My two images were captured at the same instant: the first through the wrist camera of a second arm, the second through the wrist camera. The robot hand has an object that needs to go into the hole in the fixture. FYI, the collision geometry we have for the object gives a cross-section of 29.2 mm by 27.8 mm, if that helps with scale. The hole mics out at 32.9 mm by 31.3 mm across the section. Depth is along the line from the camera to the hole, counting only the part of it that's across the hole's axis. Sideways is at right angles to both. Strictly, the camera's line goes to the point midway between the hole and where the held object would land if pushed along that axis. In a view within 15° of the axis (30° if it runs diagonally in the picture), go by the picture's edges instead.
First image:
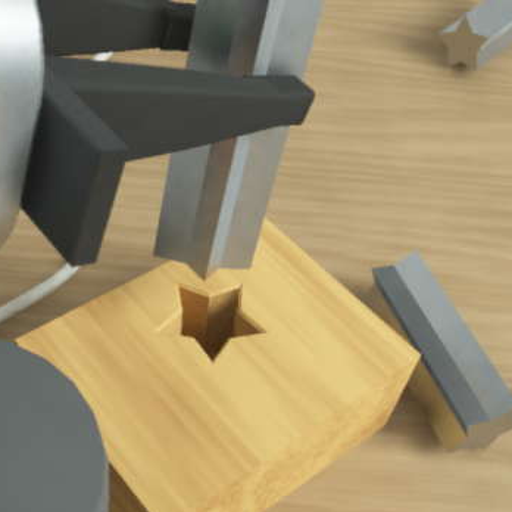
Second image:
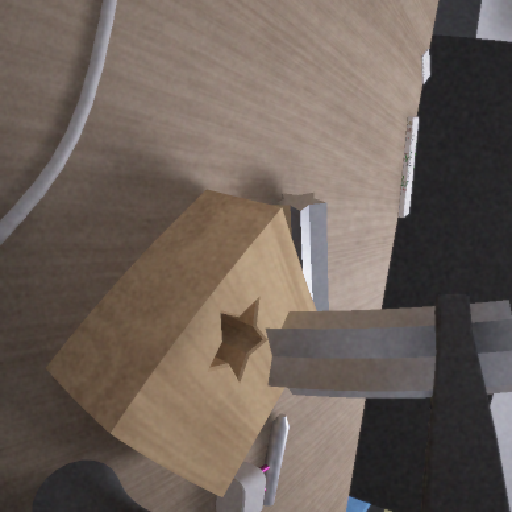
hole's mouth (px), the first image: [210, 317]
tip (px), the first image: [201, 254]
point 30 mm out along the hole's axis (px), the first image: [217, 248]
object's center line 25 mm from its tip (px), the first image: [218, 174]
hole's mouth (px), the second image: [239, 341]
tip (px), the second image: [284, 354]
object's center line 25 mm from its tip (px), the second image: [356, 355]
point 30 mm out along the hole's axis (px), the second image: [309, 369]
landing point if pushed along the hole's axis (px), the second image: [232, 332]
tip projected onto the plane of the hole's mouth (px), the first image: [197, 305]
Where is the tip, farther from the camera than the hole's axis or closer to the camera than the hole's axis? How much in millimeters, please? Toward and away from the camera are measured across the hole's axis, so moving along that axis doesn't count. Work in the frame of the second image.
6.3 mm closer
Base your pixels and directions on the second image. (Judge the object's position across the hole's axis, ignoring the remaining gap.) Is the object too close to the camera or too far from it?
Too close
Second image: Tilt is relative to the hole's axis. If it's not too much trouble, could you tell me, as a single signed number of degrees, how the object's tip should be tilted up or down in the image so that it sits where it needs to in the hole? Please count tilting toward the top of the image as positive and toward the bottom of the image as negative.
+17.5°
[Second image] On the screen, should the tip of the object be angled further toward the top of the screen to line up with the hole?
Yes
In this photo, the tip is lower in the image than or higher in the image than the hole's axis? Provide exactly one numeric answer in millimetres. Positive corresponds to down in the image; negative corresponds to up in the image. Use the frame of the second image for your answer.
-1.9
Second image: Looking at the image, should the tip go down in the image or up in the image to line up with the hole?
down
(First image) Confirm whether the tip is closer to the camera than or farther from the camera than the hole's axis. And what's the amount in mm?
4.6 mm farther
